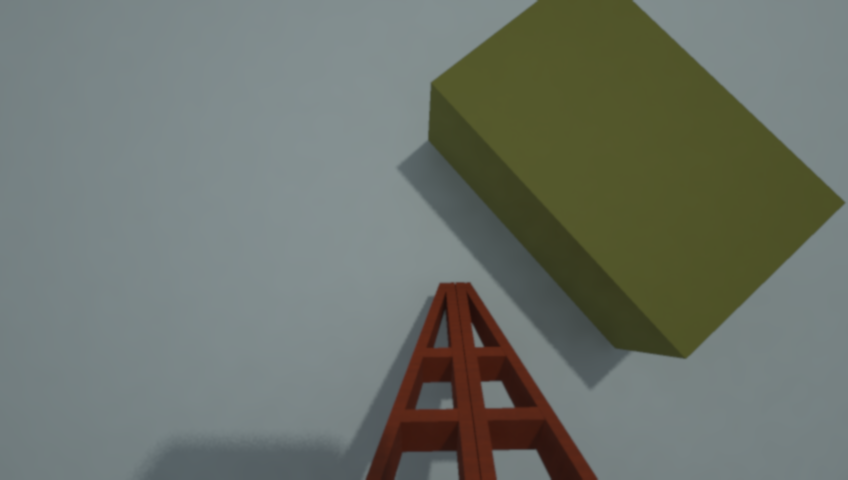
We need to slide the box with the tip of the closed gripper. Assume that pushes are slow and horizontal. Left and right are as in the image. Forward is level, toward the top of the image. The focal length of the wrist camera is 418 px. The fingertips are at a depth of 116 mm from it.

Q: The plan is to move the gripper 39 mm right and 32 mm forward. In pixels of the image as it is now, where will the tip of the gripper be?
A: (588, 180)

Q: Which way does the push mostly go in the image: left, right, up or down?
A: right

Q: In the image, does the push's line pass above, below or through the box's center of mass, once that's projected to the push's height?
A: Through it

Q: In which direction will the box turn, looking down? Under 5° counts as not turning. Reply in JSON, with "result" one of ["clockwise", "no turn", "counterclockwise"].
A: {"result": "no turn"}

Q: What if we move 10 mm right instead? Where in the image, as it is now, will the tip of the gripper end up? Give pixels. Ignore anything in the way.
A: (490, 291)

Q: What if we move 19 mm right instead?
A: (524, 291)

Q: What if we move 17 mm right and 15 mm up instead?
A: (528, 287)

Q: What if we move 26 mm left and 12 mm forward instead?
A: (360, 250)
